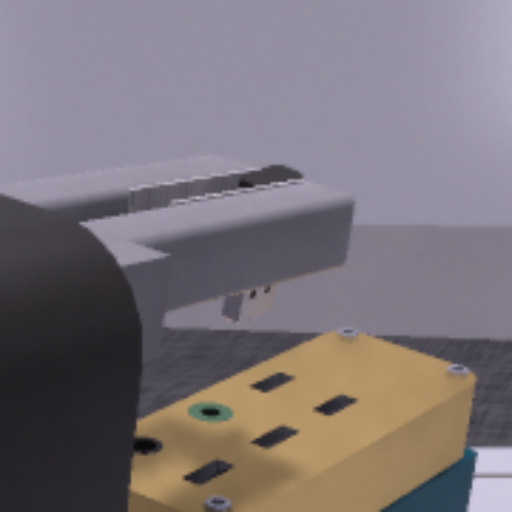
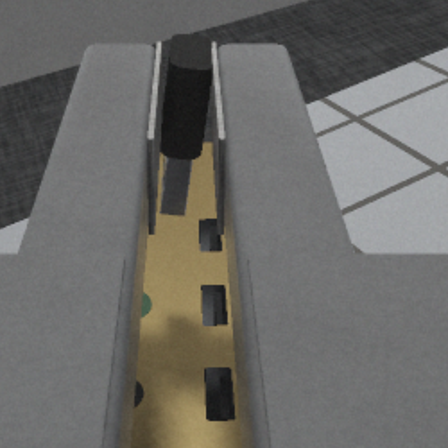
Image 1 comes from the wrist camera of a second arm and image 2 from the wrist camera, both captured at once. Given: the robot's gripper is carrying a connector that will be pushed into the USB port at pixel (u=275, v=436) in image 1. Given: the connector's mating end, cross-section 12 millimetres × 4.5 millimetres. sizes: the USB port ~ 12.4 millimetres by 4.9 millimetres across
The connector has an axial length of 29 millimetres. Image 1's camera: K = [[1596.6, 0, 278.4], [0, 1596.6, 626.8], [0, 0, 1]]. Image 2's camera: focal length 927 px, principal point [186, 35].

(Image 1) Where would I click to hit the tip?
[246, 312]
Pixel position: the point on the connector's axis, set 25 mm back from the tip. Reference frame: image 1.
[268, 196]
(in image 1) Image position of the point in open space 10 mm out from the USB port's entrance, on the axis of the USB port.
[279, 393]
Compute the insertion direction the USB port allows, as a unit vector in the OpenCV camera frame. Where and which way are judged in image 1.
[-0.09, 0.85, 0.52]
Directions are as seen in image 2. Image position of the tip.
[172, 197]
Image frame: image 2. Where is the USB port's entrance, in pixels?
[214, 304]
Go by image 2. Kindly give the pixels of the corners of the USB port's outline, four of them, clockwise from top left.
[200, 284], [225, 284], [228, 325], [202, 325]
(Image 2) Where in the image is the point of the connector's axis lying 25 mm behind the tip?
[189, 73]
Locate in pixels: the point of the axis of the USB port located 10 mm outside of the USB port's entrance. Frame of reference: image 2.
[214, 261]
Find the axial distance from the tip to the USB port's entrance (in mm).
26.2 mm
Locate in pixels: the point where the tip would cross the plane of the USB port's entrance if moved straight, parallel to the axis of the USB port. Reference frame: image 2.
[173, 314]
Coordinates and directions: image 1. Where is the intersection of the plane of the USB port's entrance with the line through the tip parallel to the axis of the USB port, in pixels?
[236, 429]
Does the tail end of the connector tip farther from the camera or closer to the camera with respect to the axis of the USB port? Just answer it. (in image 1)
Closer
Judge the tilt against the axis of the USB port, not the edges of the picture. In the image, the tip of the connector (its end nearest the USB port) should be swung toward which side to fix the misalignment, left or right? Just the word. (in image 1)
right
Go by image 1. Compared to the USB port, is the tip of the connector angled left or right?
Left.
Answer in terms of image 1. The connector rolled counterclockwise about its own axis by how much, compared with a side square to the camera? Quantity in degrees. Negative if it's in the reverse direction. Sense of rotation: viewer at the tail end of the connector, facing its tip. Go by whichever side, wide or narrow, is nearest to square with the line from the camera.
-32
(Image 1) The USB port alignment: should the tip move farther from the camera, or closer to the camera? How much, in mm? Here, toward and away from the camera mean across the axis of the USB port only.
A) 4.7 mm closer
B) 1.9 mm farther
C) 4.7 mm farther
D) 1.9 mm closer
D
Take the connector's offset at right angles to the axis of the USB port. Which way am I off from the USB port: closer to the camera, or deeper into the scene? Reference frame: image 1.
Deeper into the scene.
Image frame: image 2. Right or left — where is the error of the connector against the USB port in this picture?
Left
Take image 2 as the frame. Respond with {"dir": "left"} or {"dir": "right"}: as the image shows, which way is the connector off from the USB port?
{"dir": "left"}
